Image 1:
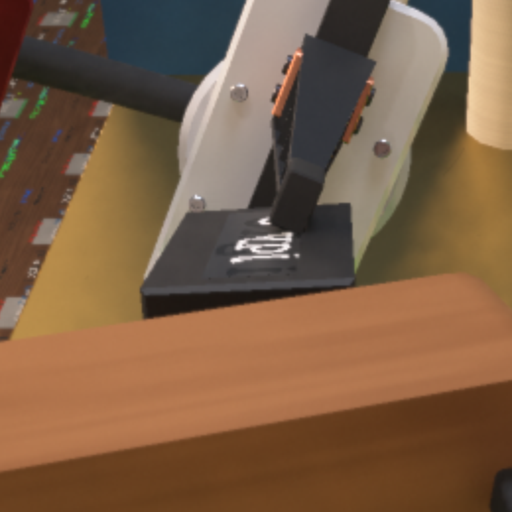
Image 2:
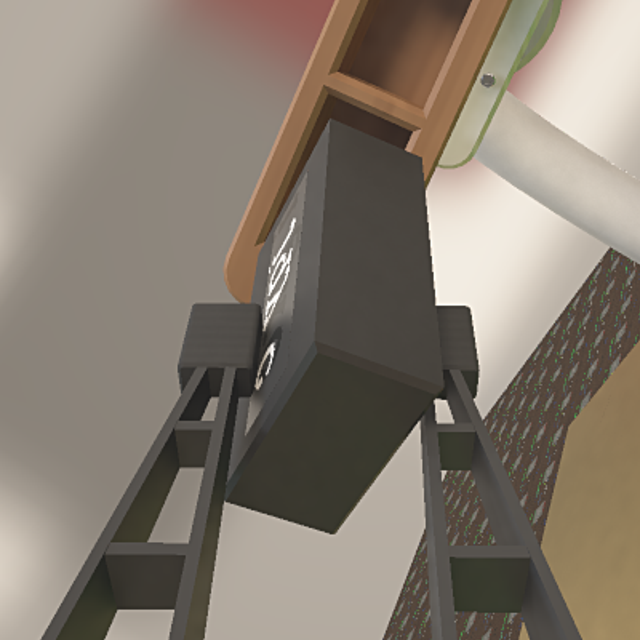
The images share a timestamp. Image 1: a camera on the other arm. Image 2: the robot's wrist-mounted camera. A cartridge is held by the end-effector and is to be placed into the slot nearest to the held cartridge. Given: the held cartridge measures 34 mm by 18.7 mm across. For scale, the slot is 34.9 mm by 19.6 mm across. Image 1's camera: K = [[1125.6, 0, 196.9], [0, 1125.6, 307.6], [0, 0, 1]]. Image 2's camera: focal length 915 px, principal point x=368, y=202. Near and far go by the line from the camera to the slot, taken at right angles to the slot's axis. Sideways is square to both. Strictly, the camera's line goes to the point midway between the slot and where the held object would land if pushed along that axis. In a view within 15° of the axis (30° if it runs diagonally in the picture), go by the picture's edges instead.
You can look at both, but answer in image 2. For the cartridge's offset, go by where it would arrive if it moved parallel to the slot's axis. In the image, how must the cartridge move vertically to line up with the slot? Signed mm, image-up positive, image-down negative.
+1.3 mm
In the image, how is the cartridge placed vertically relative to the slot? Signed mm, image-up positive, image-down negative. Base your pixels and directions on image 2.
-1.3 mm
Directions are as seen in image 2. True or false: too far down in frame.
True
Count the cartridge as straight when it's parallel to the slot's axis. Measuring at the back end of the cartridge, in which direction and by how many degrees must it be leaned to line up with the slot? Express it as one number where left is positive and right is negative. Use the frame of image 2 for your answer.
+5°
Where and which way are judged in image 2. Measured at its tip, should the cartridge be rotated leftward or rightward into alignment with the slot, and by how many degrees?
Rightward, 5°
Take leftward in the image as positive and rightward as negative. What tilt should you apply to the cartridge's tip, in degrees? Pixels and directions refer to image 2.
-5°
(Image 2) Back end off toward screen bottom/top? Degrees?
Toward screen bottom, 27°
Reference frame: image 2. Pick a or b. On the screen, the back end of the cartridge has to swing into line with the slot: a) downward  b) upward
b
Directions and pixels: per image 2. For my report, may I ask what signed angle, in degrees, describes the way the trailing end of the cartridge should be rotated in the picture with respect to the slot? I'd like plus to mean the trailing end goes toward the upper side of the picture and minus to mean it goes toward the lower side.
+27°
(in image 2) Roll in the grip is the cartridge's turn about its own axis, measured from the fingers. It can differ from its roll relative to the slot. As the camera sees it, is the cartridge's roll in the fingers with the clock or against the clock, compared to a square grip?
with the clock
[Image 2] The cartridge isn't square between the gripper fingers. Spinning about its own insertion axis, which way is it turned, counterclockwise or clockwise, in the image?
clockwise
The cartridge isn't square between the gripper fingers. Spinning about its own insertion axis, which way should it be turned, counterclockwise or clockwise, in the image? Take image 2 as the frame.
counterclockwise
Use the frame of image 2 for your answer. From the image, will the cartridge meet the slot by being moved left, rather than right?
Yes
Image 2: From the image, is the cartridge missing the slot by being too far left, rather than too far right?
No
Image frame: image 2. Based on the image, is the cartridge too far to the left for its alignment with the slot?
No
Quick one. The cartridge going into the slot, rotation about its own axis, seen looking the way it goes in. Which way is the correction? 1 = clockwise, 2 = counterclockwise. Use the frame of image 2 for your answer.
2
